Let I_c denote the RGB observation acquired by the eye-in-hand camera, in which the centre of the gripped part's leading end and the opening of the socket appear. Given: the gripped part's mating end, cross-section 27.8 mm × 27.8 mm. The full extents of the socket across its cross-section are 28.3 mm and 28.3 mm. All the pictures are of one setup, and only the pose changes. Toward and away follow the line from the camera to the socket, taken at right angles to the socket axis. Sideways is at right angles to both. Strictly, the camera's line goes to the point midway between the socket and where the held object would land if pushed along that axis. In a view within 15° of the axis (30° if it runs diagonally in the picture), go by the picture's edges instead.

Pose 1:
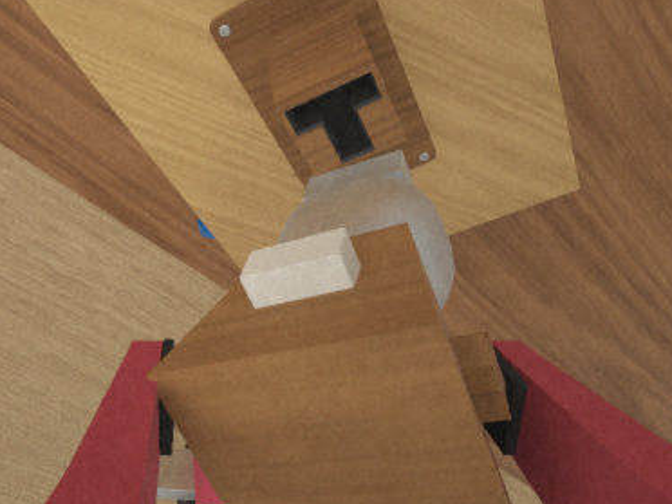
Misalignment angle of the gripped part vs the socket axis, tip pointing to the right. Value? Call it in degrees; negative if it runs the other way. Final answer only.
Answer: +11

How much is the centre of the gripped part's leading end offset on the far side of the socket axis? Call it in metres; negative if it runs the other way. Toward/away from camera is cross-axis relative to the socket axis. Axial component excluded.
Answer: +0.0056

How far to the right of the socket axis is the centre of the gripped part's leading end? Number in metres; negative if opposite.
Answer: +0.0010

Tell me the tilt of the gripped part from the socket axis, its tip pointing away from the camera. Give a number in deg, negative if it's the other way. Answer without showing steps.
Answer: +20

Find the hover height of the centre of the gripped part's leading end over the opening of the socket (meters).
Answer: 0.0338

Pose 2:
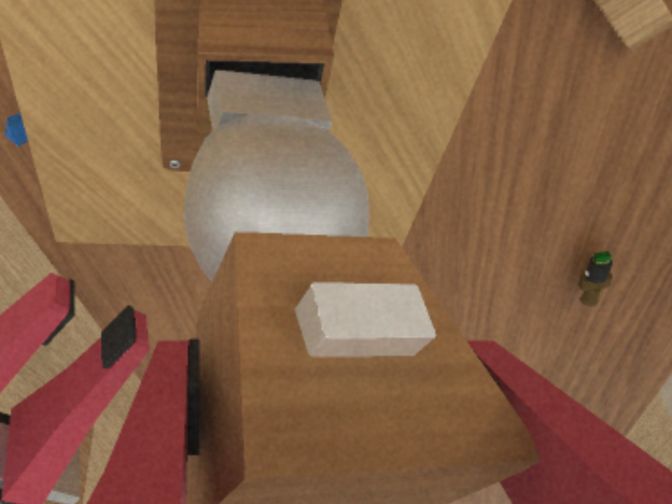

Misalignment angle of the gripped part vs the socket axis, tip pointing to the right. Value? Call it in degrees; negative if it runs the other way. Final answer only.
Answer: -7

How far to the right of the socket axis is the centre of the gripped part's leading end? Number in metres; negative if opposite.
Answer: -0.0021

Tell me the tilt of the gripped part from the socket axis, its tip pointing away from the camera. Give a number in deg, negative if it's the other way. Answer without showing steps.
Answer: -5

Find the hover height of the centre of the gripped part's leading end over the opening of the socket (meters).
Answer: 0.0019

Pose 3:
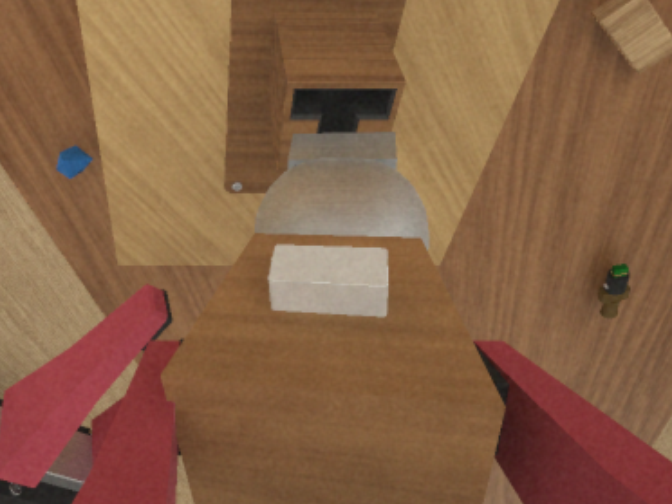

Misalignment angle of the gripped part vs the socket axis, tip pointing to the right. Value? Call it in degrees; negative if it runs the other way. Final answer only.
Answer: +9

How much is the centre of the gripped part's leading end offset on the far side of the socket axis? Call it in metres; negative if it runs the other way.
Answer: +0.0029

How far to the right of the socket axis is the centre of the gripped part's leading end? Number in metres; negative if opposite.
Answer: -0.0014

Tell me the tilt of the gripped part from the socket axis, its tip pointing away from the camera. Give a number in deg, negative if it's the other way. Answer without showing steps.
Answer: +13

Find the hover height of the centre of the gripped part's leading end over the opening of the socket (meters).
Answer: 0.0164

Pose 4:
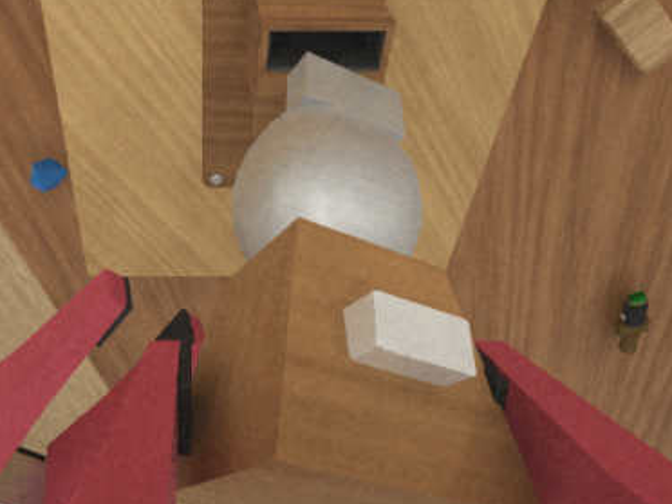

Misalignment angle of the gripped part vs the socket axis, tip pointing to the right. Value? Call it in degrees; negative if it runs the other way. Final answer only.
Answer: +12

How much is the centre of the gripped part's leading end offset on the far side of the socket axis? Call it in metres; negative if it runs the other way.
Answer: +0.0023

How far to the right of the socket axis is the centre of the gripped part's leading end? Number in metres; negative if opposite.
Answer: -0.0010

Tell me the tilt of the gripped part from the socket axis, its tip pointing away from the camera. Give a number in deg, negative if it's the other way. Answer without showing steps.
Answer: -12

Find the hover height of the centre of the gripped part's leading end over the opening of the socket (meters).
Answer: 0.0067

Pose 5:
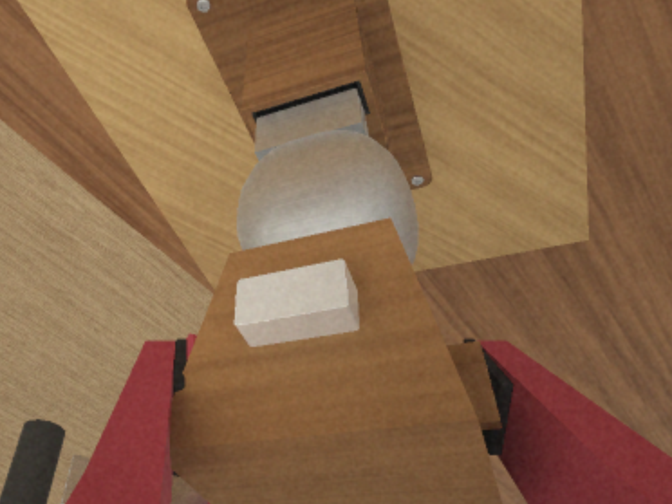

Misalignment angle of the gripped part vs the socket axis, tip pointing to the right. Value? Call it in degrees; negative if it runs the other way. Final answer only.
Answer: 0

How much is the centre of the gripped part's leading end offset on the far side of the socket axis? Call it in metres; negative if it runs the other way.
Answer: 0.0000

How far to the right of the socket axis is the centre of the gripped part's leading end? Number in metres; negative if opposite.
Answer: 0.0000

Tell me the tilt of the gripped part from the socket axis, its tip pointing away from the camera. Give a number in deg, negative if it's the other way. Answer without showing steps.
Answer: 0

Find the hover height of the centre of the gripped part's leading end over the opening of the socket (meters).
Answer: 0.0002

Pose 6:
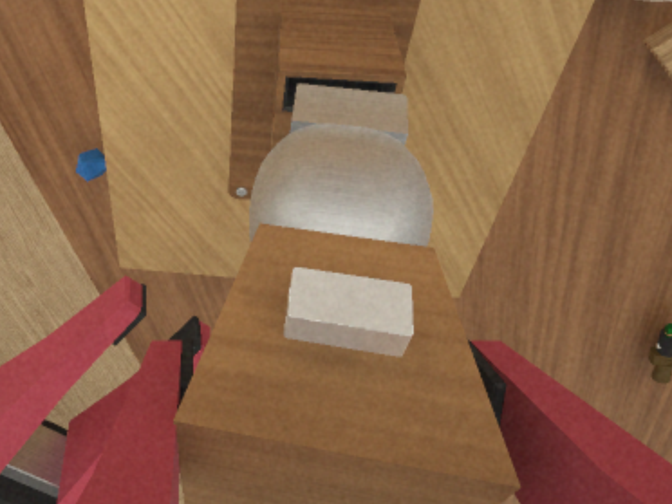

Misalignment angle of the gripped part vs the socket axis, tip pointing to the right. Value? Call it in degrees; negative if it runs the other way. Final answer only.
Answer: +6

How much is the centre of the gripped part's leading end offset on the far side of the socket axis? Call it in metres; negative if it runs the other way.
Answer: -0.0045

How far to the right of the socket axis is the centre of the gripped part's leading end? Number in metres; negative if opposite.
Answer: +0.0027

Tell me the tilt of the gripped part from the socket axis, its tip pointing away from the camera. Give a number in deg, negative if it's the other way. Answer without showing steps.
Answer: -6

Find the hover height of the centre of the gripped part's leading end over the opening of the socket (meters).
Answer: 0.0081

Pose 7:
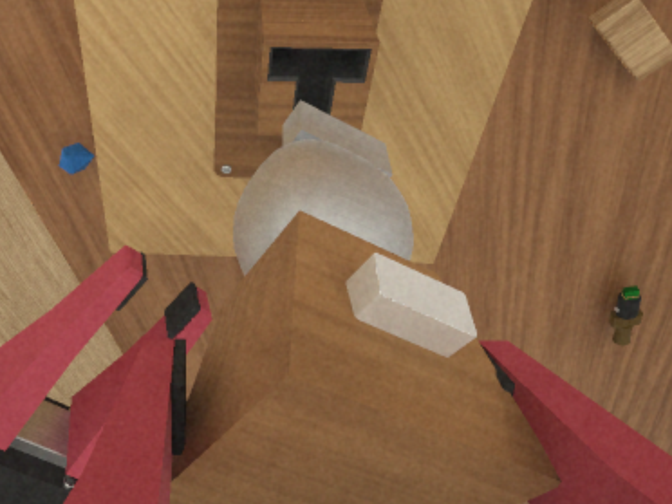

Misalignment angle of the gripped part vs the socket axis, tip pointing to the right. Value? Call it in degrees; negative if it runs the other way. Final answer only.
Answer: +3

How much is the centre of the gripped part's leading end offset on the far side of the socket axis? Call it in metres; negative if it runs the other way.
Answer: +0.0054

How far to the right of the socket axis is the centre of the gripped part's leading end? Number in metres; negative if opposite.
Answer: -0.0029

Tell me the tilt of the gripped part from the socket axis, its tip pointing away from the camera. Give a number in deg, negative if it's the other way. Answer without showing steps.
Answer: +2

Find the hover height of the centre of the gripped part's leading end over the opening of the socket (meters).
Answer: 0.0253

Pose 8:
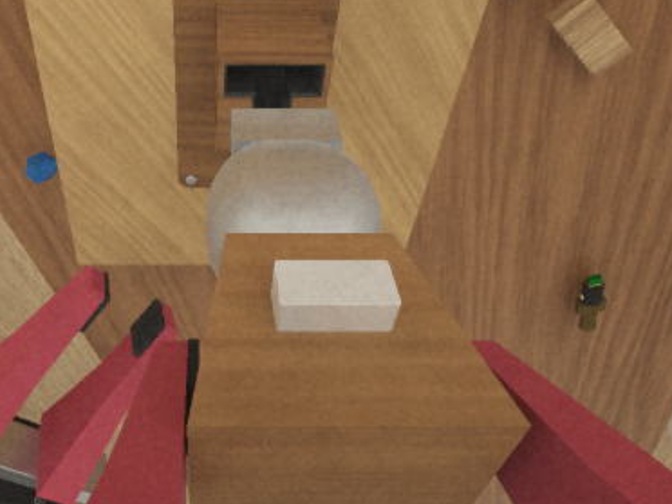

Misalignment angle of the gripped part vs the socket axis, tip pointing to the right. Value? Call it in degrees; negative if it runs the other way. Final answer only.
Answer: 0

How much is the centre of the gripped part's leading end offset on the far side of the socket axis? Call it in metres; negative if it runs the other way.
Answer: 0.0000

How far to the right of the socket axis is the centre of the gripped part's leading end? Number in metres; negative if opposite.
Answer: 0.0000

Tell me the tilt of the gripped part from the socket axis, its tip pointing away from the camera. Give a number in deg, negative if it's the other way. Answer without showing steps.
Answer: 0

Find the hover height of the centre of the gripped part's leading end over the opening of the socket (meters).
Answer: 0.0211
